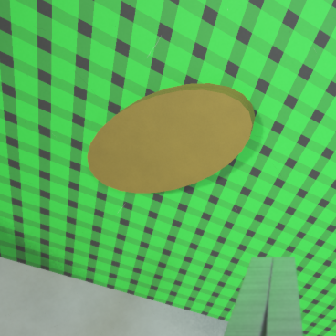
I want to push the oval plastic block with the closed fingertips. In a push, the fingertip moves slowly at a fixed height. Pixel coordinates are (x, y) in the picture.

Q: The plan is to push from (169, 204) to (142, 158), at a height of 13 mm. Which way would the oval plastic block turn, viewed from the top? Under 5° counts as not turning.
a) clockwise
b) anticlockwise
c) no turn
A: a
